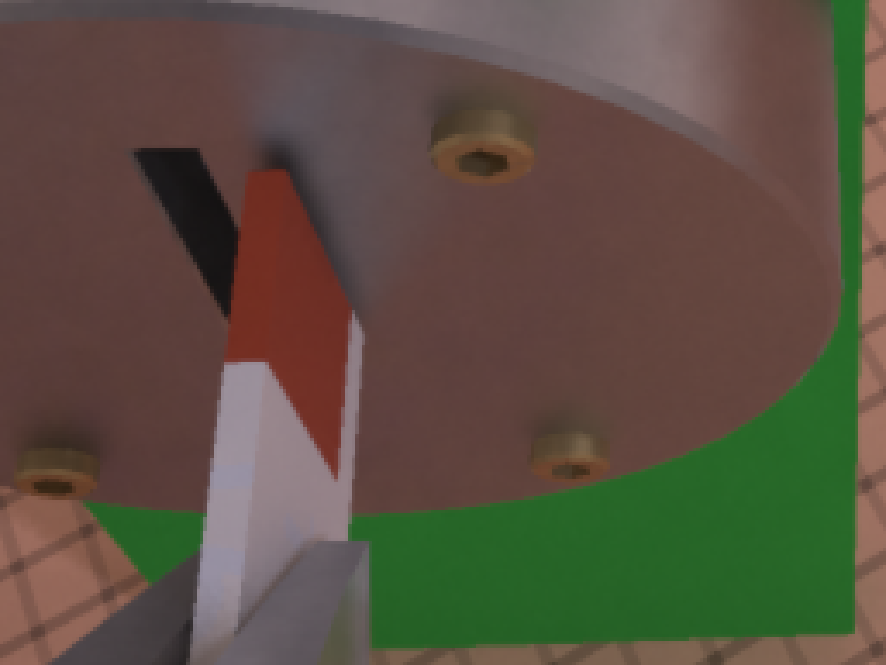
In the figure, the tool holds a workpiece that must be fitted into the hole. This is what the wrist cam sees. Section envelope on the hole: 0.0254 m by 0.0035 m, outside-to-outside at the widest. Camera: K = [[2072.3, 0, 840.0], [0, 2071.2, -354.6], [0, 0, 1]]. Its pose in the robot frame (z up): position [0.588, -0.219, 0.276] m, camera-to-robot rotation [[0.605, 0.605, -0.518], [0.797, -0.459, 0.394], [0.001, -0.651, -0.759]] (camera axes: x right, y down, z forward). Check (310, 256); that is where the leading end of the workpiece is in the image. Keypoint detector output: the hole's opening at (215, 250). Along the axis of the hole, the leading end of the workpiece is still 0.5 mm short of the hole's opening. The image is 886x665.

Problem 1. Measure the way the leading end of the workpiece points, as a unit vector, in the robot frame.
[-0.84, 0.55, 0.03]
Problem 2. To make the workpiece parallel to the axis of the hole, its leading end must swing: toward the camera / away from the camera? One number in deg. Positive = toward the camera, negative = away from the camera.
-1
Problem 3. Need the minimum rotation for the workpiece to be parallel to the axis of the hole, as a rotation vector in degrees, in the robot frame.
[-1, -1, -2]
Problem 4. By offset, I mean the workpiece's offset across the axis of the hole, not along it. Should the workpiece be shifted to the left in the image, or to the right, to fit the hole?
It should be shifted to the left.
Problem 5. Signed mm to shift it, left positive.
5.5 mm
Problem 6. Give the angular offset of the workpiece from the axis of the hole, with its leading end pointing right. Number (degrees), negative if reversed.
-3
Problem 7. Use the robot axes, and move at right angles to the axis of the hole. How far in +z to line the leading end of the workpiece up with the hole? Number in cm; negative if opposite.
+0.01
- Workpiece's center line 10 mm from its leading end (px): (293, 427)
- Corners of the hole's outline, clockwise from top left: (129, 151), (194, 149), (288, 335), (232, 336)
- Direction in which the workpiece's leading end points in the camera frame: [-0.07, -0.77, 0.63]
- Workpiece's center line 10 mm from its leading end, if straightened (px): (285, 426)
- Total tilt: 3°
